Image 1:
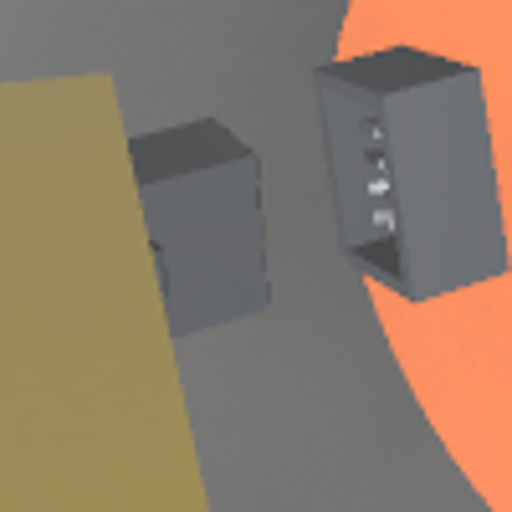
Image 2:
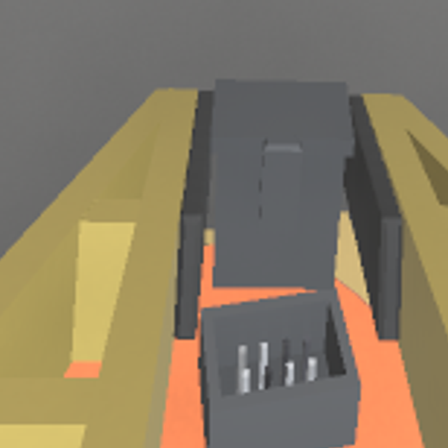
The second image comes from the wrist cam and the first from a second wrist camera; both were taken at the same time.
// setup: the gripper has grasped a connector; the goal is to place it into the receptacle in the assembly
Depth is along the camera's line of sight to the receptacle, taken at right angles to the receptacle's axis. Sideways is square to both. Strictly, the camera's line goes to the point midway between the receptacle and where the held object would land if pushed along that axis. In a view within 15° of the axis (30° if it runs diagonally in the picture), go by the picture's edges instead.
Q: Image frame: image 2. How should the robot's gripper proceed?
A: Twist the connector 10 deg counterclockwise, as seen from its back end. Move the connector 1.3 mm right and 2.5 mm closer to the camera. Then push it straight in.

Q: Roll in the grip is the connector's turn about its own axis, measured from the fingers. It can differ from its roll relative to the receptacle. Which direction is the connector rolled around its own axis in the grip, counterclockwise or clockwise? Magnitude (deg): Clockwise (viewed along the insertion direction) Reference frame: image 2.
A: 0 deg

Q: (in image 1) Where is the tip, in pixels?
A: [243, 210]

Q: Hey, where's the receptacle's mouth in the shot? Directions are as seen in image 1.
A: [361, 181]

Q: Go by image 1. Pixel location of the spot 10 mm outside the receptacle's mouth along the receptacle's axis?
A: [250, 214]

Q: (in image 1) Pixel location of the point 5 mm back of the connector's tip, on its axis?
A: [185, 226]

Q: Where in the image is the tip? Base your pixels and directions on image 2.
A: [272, 258]

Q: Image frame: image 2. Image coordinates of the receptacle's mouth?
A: [277, 345]

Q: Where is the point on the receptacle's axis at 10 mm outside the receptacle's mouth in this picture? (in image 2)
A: [283, 276]

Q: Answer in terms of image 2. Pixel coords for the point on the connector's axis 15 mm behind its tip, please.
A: [279, 146]

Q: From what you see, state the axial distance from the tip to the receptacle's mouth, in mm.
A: 9.3 mm

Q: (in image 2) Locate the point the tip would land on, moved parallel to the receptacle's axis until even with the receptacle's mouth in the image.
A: [268, 321]

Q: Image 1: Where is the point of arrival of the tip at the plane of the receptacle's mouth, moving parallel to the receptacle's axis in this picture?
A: [344, 180]

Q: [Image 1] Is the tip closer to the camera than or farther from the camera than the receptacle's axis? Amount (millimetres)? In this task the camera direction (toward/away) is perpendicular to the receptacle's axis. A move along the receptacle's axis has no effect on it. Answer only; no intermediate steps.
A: farther, 2.8 mm

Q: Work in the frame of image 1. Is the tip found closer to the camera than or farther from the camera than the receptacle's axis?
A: farther
